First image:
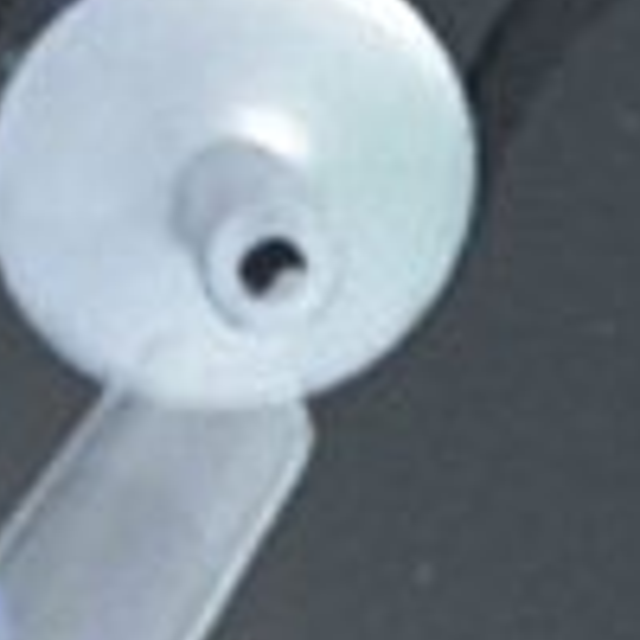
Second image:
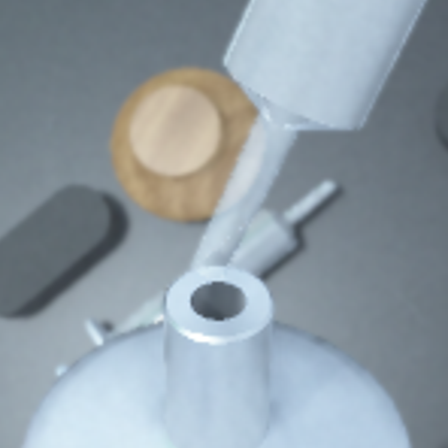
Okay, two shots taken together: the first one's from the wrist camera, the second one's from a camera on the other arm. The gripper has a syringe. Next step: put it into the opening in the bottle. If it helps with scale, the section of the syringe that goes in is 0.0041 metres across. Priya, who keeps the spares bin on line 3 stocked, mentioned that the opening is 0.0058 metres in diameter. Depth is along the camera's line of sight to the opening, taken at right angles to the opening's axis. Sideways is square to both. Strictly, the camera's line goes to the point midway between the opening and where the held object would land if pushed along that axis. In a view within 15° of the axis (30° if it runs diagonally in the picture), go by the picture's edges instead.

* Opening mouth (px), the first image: [273, 270]
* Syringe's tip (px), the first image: [296, 289]
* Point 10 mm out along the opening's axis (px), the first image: [295, 316]
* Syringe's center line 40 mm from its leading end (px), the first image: [113, 568]
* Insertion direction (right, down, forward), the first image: [-0.07, -0.29, 0.95]
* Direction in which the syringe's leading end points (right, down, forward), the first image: [0.39, -0.40, 0.83]
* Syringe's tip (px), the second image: [207, 270]
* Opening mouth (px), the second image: [218, 300]
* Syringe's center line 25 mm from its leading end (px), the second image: [316, 44]
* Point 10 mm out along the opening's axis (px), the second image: [219, 223]
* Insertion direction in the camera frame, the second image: [-0.01, 0.80, 0.59]
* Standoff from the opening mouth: 0.4 cm
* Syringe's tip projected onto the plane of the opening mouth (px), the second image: [207, 302]
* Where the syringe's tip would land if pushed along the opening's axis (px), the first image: [287, 270]

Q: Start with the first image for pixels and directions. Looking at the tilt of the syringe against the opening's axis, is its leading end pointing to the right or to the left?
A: Right
